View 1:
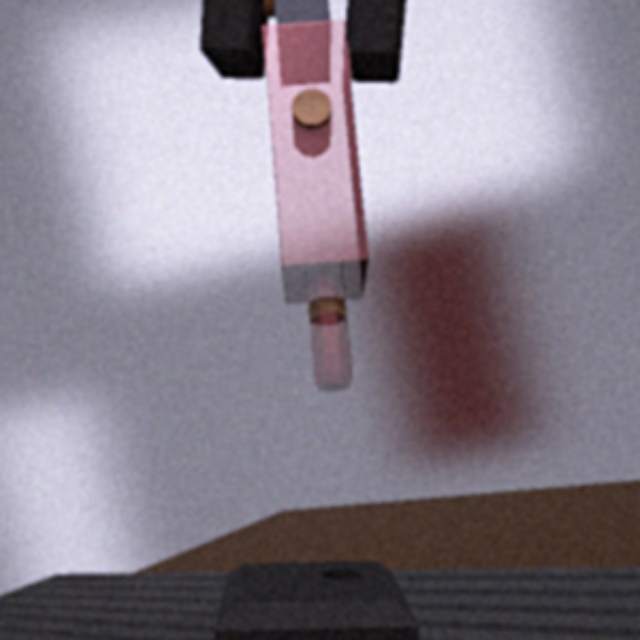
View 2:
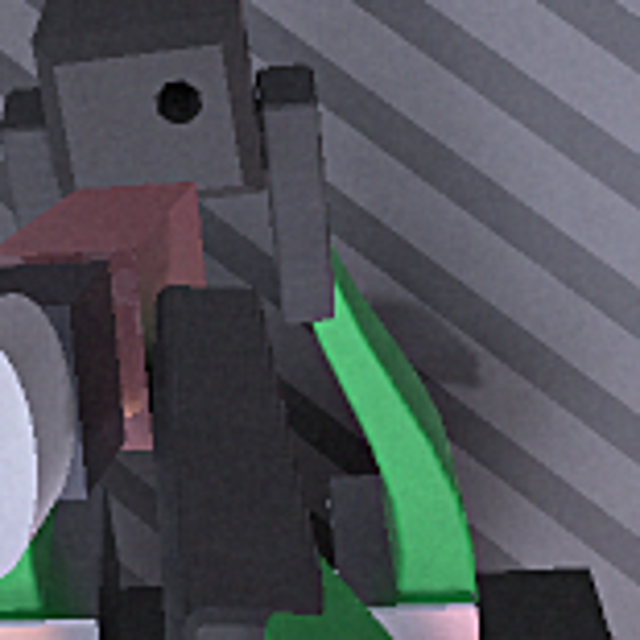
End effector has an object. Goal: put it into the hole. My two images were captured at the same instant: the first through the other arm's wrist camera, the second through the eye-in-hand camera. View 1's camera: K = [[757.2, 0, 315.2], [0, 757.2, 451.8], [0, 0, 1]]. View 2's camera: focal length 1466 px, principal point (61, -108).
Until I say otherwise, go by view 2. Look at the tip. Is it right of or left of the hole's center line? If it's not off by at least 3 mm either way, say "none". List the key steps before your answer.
Tip at (165, 232), hole at (178, 102)
Gap along the axis ≈ 25.0 mm
Pushed straight in, it lands at (173, 128)
Its miss has a component of 3.5 px left
Scale that way ≈ 8.9 px/mm
Offset = 3.5 / 8.9 = 0.4 mm
So: none
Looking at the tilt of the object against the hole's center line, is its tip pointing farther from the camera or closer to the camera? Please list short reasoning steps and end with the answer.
Tip at (165, 232)
50 mm back along its center line: (52, 366)
If it were straight, that would be at (138, 597)
The difference has a component of 195.6 px closer to the camera
At about 13.69 px/mm, that's 195.6 / 13.69 = 14.3 mm
Its rear end leans asin(14.3 / 50) = 17° that way, so its tip points farther from the camera
So: farther
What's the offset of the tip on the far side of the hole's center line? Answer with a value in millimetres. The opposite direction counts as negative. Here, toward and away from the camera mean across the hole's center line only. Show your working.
View 2: tip at (165, 232), hole at (178, 102)
View 1: tip at (334, 387), hole at (341, 574)
Let g be the gap along the axis, d the offset away from view 2's camera, and s the offset to the right in view 2
s ≈ -0.4 mm
In view 2 it looks 12.4 mm out along the axis: 0.38 g + 0.93 d = 12.4
In view 1 it looks 23.1 mm out along the axis: 0.96 g - 0.29 d - 0.04 s = 23.1
Solving: g = 25.0 mm, d = 3.1 mm
So: 3.1
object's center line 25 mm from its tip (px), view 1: (317, 202)
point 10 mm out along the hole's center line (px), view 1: (341, 500)
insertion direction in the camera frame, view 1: [0.01, 0.99, 0.13]
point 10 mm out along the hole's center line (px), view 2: (176, 138)
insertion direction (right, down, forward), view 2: [0.10, -0.24, 0.96]
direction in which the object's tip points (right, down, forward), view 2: [0.21, 0.06, 0.98]
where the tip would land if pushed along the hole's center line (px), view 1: (334, 581)
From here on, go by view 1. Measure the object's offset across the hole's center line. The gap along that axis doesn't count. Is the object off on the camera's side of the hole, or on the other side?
the camera's side
